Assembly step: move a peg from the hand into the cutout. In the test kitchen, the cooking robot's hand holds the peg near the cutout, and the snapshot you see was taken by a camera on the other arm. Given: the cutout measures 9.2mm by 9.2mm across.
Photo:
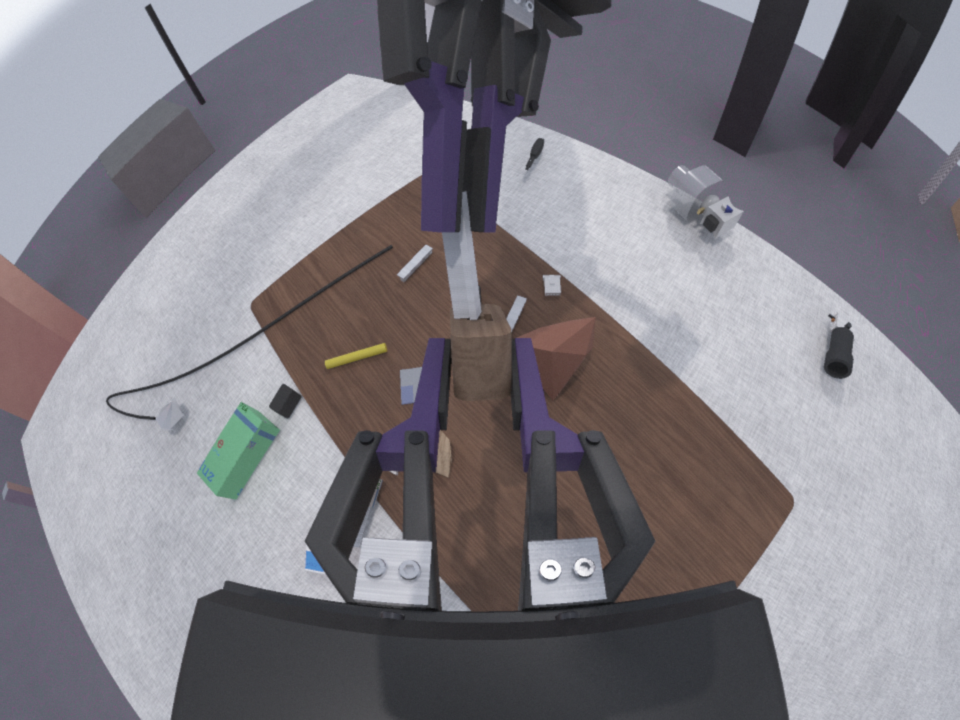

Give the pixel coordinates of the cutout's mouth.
[479, 317]
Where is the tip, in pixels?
[467, 316]
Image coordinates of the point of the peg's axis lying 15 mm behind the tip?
[461, 276]
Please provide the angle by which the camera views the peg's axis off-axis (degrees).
72.6°
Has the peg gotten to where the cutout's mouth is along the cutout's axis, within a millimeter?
Yes
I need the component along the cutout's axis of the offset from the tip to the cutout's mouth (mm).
1 mm
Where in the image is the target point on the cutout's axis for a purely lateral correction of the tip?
[479, 315]
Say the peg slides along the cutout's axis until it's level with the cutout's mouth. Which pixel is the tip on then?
[467, 318]
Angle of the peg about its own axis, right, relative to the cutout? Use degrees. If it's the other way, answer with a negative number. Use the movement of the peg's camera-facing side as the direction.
-14.9
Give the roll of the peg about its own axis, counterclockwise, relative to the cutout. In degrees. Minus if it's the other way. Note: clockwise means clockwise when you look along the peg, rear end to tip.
-14.9
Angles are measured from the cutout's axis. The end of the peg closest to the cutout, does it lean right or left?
It leans right.
